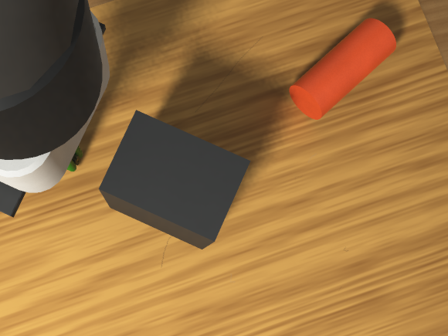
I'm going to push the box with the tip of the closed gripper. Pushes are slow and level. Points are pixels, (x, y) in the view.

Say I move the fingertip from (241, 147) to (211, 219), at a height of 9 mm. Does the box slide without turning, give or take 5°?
No
